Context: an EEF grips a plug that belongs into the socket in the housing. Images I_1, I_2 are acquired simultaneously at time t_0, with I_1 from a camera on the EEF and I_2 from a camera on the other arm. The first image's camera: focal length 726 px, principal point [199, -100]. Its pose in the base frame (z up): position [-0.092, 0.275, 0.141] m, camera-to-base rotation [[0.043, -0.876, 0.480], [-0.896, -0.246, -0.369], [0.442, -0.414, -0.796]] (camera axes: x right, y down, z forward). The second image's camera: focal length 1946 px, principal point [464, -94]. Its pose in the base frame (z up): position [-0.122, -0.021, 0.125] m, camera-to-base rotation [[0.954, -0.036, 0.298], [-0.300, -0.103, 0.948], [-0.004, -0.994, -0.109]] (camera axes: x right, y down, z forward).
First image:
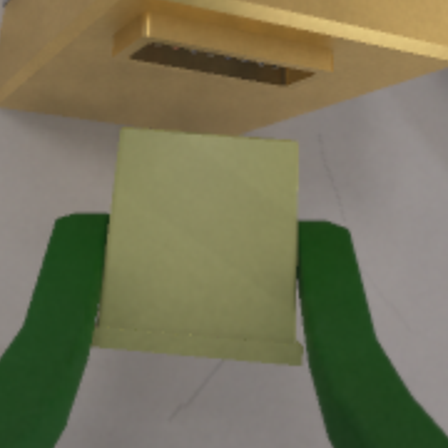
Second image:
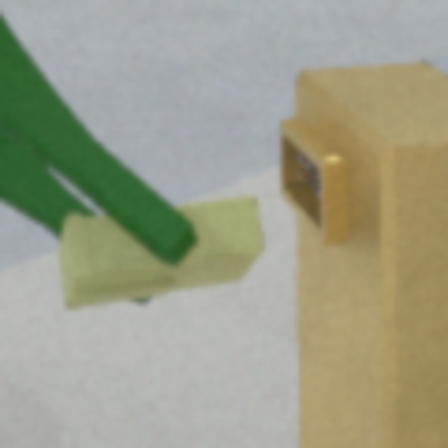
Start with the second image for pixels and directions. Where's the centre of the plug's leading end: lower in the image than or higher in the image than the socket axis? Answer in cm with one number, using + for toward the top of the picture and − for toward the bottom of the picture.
-0.74

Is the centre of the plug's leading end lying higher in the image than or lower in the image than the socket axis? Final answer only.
Lower

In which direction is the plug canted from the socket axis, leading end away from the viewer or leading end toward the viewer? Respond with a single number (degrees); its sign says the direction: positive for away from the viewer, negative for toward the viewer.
-1

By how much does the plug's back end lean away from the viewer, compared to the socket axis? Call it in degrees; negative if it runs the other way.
1

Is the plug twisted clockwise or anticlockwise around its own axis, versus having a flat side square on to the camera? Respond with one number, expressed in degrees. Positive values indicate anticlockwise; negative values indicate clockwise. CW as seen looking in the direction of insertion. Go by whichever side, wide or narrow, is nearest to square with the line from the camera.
10

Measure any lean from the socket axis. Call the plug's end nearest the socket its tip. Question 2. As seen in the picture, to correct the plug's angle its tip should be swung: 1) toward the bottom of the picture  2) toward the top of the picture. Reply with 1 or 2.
1

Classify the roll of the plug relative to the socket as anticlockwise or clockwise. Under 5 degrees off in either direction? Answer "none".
Anticlockwise
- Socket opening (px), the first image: [223, 65]
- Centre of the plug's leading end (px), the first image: [209, 137]
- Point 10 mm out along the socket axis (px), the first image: [221, 146]
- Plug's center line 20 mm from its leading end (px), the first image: [197, 310]
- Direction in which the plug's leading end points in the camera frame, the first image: [0.08, -0.90, 0.44]
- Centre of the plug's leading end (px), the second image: [249, 239]
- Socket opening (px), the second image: [300, 179]
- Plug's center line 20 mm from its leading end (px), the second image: [99, 260]
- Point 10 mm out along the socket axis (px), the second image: [228, 185]
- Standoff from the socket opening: 0.76 cm
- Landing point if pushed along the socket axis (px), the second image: [304, 234]
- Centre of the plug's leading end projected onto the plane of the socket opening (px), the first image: [211, 80]
